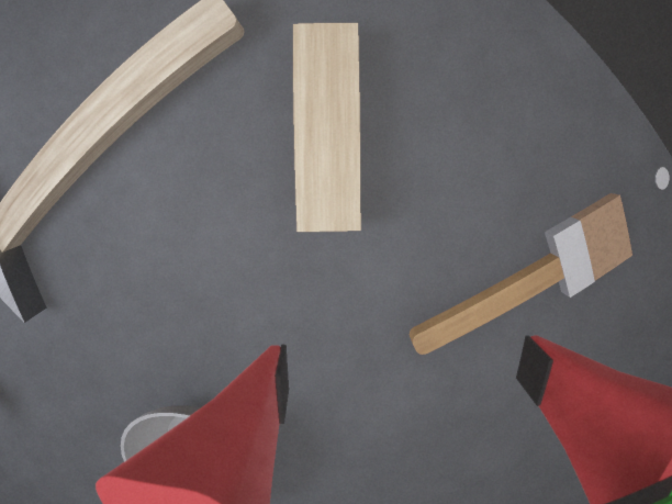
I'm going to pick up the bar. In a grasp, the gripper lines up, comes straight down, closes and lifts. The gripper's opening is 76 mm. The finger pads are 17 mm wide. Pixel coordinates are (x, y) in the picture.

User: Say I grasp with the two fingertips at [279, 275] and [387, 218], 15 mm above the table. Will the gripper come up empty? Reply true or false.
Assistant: true
